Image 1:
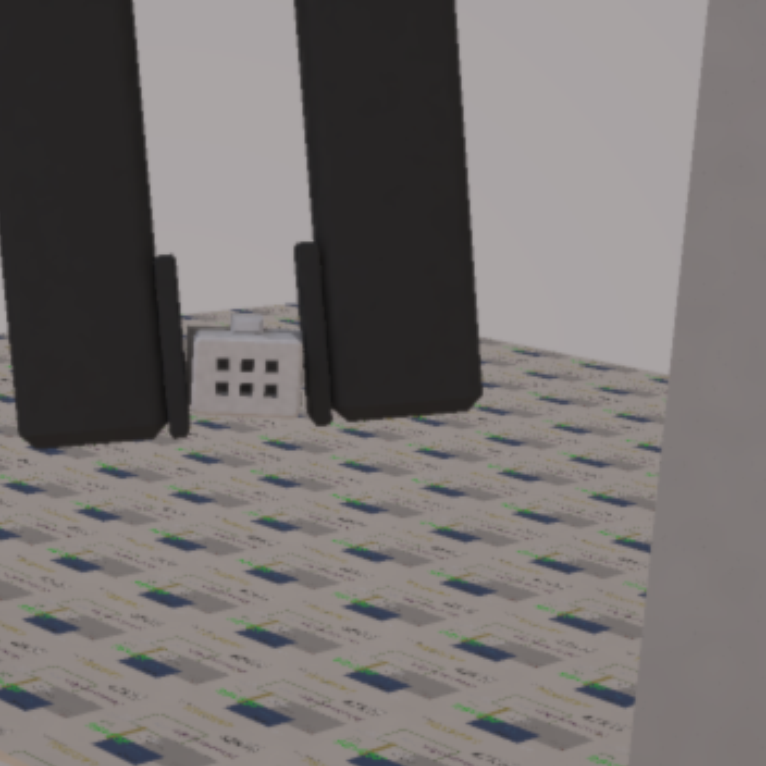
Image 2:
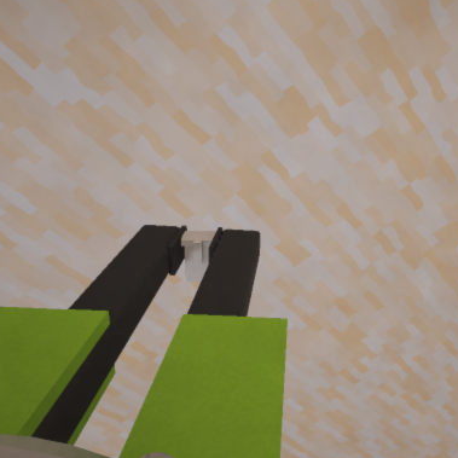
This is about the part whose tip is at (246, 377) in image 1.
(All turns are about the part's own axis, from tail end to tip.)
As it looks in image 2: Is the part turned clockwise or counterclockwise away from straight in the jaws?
counterclockwise
